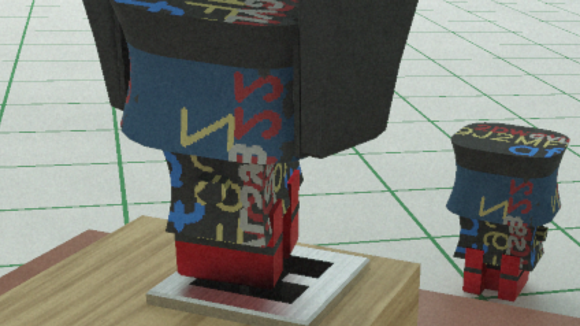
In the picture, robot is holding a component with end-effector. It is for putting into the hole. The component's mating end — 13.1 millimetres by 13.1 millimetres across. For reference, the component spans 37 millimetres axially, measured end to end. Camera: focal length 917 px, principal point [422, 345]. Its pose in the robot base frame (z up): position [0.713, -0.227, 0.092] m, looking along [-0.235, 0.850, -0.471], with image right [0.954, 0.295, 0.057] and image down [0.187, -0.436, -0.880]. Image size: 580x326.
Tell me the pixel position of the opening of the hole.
[264, 273]

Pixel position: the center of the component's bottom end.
[240, 259]

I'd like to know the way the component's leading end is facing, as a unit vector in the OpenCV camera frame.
[-0.09, 0.80, 0.59]

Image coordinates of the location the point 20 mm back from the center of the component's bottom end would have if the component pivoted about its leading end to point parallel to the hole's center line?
[234, 114]

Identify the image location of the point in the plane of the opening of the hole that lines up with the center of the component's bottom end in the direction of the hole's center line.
[240, 268]

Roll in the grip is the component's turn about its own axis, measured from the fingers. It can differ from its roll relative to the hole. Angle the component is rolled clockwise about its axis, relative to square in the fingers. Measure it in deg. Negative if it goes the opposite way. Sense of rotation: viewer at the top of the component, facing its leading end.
-23

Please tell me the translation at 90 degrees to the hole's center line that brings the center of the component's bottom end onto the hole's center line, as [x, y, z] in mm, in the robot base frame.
[3.7, -0.1, 0.0]

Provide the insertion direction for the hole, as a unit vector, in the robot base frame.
[0.00, 0.00, -1.00]

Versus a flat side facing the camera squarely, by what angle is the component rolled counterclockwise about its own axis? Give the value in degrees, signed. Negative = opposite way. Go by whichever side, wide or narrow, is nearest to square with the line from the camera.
-18

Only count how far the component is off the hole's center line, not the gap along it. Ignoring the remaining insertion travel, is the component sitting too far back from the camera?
Yes.

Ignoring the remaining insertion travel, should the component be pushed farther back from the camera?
No.

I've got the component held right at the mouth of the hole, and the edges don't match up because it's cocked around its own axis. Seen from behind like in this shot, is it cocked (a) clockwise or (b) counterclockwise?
b

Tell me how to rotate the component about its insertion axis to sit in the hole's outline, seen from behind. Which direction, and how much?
Clockwise, 10 degrees

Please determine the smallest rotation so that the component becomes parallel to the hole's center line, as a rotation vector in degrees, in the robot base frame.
[-7, -5, 0]

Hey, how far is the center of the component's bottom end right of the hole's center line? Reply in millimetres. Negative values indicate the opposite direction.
-3.2

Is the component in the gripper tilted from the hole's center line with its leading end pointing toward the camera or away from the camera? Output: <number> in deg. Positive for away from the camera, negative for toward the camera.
9

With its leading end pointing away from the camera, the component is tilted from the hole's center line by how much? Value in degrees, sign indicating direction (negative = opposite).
9

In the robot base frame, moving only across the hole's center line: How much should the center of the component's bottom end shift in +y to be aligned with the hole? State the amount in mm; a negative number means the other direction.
-0.1
